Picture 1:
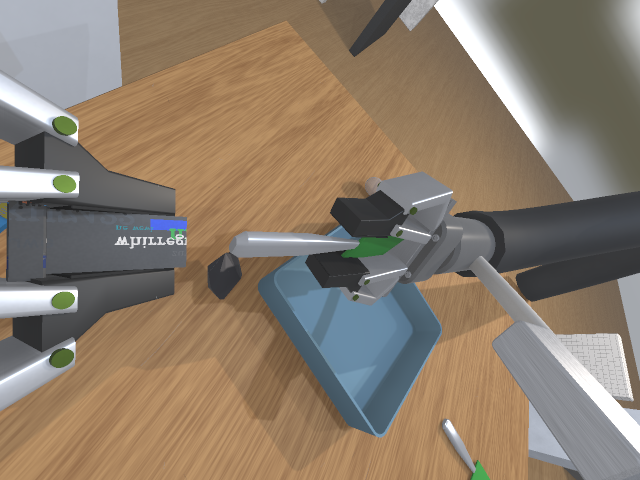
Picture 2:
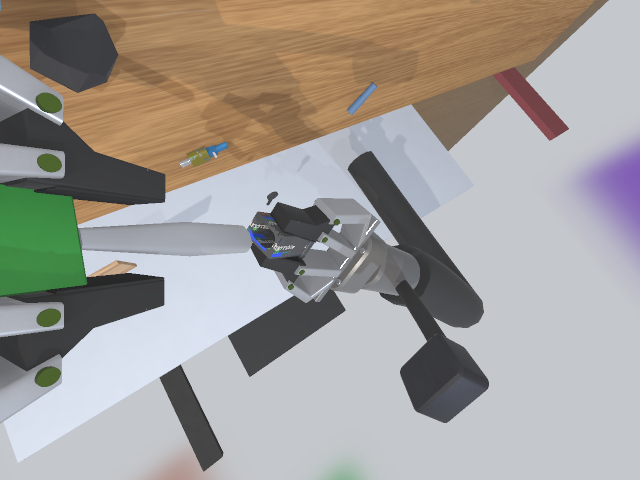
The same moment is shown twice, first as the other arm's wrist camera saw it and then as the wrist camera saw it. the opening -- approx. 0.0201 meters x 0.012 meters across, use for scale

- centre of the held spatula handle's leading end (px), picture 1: (232, 244)
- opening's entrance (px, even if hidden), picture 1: (178, 241)
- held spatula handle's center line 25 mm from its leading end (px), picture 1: (282, 244)
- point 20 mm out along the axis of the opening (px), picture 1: (227, 241)
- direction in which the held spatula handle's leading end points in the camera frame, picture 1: [-0.78, -0.01, -0.63]
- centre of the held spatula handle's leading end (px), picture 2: (247, 239)
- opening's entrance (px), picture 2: (263, 234)
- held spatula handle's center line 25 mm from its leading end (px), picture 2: (212, 239)
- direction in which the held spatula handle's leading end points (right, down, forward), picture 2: [0.45, 0.00, 0.89]
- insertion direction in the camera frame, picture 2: [0.45, 0.00, 0.89]
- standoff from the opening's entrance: 20 mm
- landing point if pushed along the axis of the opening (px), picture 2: (269, 239)
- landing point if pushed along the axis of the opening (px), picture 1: (181, 244)

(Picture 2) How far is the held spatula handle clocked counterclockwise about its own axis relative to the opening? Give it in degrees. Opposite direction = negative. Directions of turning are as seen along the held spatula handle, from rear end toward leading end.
-33

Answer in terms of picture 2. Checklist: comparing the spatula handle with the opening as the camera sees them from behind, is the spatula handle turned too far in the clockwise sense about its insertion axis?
Yes

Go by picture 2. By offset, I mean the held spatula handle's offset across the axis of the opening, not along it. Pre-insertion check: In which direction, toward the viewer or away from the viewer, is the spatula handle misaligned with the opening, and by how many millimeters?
Toward the viewer, 5 mm

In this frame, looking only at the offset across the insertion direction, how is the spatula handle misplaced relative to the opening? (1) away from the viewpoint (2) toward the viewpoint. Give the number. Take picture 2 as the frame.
2

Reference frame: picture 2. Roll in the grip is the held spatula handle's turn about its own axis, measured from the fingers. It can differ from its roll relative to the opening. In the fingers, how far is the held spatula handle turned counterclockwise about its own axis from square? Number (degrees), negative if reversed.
20
